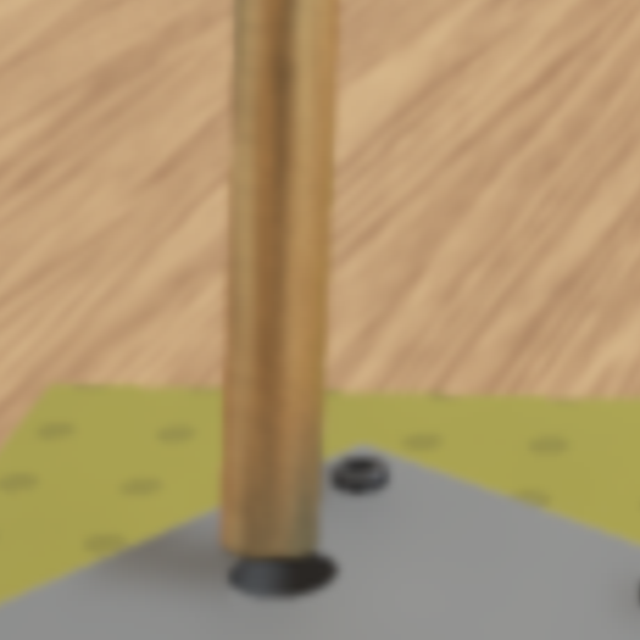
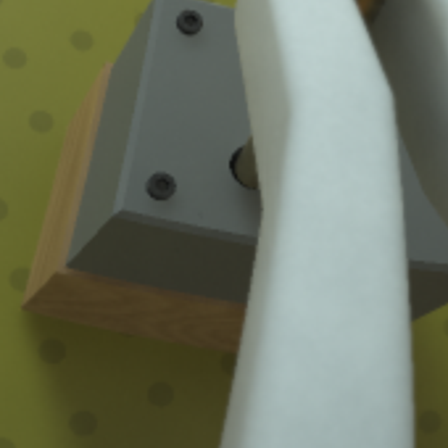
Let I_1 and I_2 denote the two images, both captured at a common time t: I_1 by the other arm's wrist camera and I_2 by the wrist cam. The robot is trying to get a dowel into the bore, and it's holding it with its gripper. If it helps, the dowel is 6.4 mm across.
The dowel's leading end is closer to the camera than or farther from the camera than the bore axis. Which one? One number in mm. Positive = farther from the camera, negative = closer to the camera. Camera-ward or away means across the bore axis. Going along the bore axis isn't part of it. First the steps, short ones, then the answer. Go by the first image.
The first image: tip at (269, 549), bore at (283, 573)
The second image: tip at (257, 169), bore at (253, 166)
Let g be the gap along the axis, d the offset away from the first image's camera, and s the offset to the right in the first image
s ≈ -0.8 mm
In the first image it looks 1.6 mm out along the axis: 0.9 g + 0.44 d = 1.6
In the second image it looks 0.1 mm out along the axis: 0.49 g - 0.87 d + 0.07 s = 0.1
Solving: g = 1.5 mm, d = 0.6 mm
Answer: 0.6

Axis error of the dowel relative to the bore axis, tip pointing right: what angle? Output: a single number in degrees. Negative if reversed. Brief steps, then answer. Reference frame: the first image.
Tip at (269, 549)
30 mm back along its center line: (284, 78)
If it were straight, that would be at (233, 93)
The difference has a component of 53.1 px right
At about 16.71 px/mm, that's 53.1 / 16.71 = 3.2 mm
Its tail end leans asin(3.2 / 30) = 6° that way, so its tip points left
Answer: -6

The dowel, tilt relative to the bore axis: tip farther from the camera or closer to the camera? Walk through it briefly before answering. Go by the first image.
If it were straight, the dowel would be seen about 65° from end-on
It's seen about 72° from end-on
Its tail end leans 72 - 65 = 7° farther from the camera, so its tip points closer to the camera
Answer: closer
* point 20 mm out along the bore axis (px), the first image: (260, 277)
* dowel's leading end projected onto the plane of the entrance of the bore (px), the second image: (253, 172)
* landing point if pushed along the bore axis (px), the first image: (270, 570)

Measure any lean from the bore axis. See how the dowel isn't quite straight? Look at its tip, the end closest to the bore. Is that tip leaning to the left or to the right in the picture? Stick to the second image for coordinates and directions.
Right

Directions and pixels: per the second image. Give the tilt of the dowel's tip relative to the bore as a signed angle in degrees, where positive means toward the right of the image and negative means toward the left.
+9°
